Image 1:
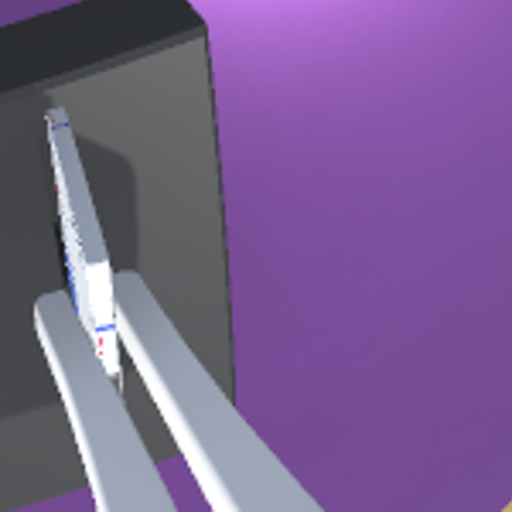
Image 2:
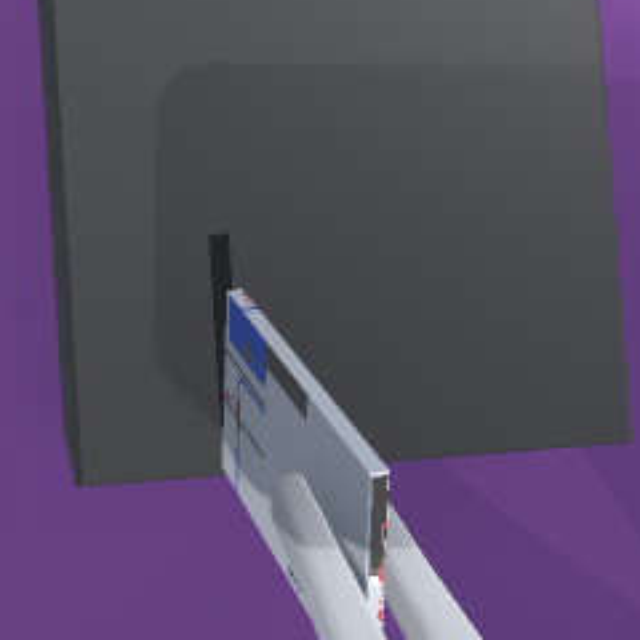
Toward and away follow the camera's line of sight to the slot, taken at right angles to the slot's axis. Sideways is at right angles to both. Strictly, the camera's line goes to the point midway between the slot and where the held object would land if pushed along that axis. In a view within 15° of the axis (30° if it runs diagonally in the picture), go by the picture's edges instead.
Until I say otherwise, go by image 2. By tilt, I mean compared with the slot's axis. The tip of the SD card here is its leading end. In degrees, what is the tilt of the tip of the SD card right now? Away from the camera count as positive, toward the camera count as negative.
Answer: -11°

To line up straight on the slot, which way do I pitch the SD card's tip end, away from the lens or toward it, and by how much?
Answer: Away from the lens, 11°

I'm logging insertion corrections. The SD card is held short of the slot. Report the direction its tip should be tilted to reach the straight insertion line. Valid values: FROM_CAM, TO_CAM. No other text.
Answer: FROM_CAM

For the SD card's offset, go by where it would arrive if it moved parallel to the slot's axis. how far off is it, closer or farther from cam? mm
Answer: farther, 4.2 mm

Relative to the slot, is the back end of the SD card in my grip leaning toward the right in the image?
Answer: Yes

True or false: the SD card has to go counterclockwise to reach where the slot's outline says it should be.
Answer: True.
